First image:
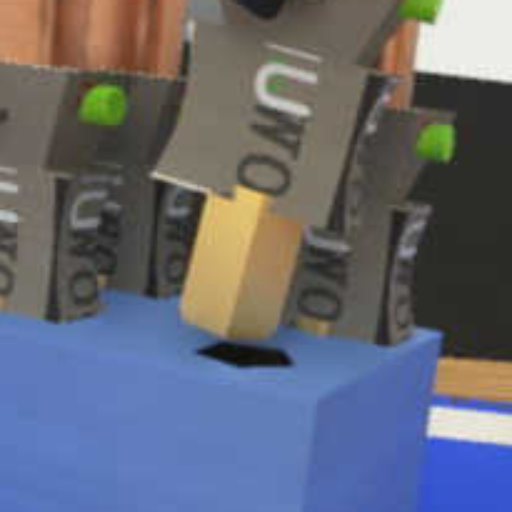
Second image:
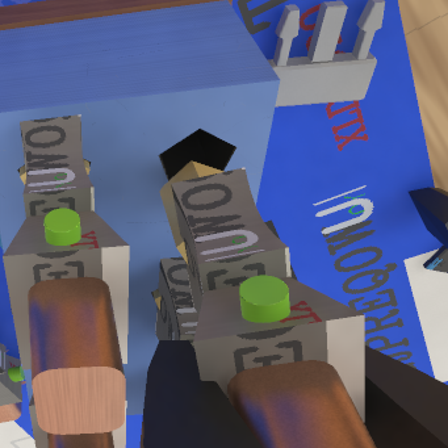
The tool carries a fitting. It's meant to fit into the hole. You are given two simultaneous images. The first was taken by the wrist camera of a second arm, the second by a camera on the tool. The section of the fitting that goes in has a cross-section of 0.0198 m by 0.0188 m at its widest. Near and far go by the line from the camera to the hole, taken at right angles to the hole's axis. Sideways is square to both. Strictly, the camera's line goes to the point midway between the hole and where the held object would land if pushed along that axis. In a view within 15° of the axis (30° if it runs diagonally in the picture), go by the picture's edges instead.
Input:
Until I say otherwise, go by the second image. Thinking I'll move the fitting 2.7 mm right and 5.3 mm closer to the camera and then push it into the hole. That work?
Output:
No. Swing the fitting's rear end 9 degrees farther from the camera, pivoting on its tip. Roll it 10 degrees clockwise, as seen from its rear end. Then make that move, and push it straight in.
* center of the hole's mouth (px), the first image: (246, 355)
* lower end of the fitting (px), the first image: (224, 327)
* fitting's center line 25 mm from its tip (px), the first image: (256, 208)
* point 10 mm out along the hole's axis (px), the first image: (251, 306)
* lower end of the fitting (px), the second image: (195, 187)
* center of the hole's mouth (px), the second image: (196, 160)
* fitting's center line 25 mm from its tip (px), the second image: (216, 239)
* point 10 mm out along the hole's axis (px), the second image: (205, 183)
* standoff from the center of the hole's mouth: 4.5 mm
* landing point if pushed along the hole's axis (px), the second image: (191, 177)
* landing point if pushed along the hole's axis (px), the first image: (222, 348)
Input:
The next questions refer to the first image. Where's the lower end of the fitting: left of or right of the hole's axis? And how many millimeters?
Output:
5.0 mm left
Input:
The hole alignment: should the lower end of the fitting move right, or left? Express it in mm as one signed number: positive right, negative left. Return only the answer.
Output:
5.0
